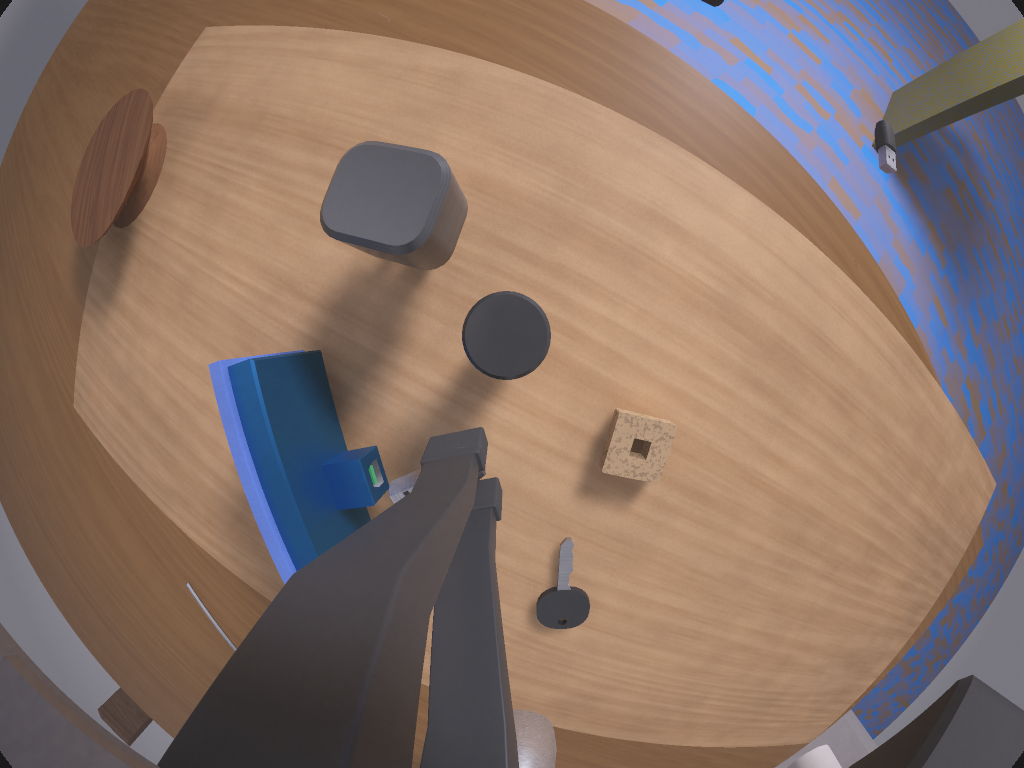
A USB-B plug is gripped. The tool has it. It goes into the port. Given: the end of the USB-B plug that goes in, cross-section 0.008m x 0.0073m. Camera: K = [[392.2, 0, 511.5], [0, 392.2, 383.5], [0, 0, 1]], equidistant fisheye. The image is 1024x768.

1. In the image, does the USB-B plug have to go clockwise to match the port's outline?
Yes.

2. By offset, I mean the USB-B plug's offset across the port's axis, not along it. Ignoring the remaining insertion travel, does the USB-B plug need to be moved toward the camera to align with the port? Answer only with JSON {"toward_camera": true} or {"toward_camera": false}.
{"toward_camera": false}

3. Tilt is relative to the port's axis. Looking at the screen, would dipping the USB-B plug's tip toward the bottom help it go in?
No

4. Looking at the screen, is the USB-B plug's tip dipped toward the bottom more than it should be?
Yes

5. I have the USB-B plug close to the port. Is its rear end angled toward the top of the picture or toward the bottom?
Top

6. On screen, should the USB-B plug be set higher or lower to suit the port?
higher

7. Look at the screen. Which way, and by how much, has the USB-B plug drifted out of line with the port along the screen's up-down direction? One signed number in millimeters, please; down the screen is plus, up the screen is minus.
+8.3 mm
